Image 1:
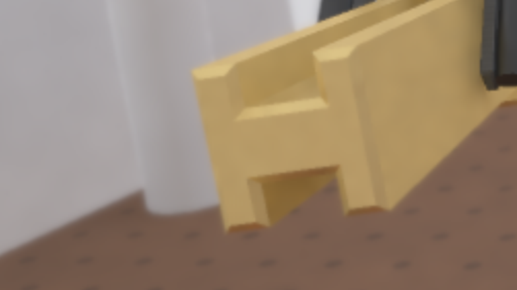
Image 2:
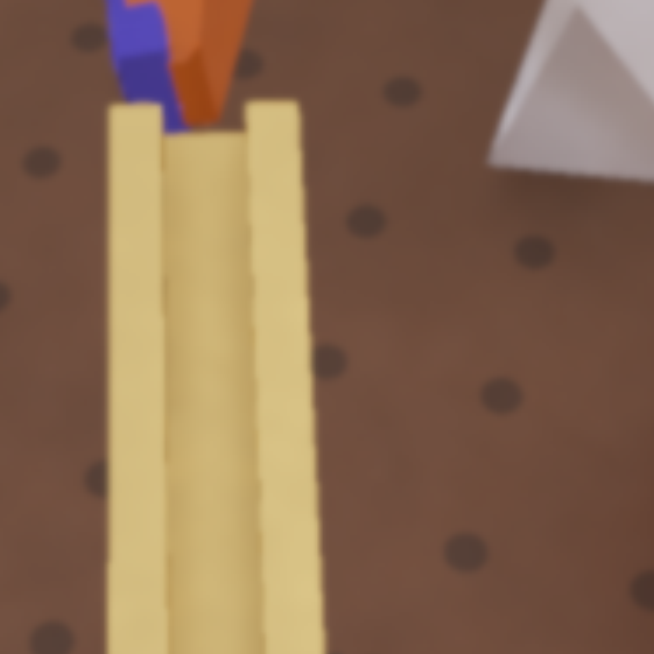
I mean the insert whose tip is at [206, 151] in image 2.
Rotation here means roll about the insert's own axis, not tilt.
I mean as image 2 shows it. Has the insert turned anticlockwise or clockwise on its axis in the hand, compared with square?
clockwise
